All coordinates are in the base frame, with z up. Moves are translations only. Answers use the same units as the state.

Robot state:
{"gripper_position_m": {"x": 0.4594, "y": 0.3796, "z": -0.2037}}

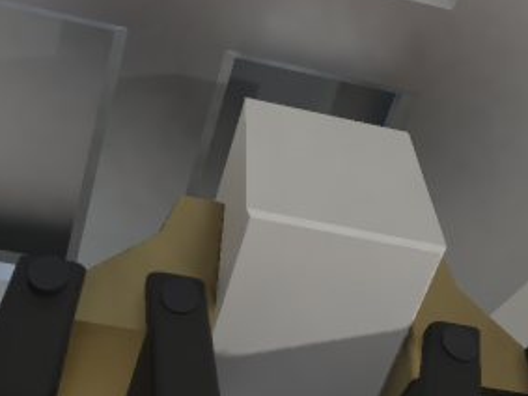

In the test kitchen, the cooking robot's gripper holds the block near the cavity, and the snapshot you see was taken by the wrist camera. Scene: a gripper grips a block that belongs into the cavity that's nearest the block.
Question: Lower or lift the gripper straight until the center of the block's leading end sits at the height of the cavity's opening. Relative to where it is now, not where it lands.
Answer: {"x": 0.0000, "y": 0.0000, "z": -0.0085}
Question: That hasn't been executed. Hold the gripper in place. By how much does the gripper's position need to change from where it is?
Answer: {"x": 0.0000, "y": 0.0000, "z": 0.0000}
